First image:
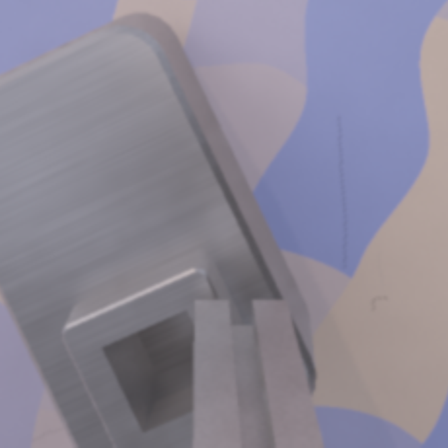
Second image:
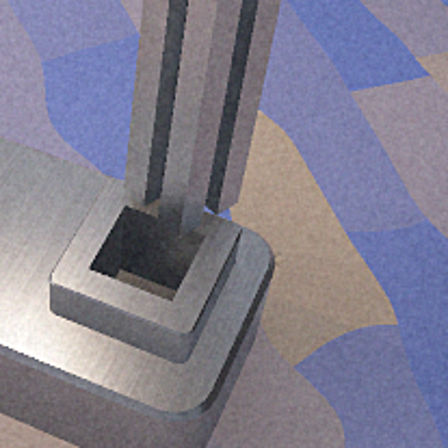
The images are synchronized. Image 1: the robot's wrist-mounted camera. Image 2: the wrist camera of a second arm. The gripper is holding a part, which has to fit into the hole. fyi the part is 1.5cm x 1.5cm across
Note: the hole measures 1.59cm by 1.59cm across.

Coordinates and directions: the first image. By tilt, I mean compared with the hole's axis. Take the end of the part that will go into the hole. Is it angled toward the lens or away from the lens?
Away from the lens
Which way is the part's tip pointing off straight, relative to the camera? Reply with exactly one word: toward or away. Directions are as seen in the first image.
away
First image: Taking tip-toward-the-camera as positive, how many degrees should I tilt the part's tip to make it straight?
3 degrees
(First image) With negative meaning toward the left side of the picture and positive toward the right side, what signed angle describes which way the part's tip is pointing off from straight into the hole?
-4°
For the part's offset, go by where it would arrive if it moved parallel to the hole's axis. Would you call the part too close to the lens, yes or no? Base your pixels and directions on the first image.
Yes
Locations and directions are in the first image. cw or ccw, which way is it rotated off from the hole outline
cw
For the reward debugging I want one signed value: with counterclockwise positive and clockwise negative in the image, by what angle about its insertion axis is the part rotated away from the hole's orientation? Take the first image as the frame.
-26°
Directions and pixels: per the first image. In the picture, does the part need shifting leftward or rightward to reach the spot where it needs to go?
It needs shifting leftward.
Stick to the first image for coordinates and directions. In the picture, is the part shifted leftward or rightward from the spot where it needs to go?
It's shifted rightward.
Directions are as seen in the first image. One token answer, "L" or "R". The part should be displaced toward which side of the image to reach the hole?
L
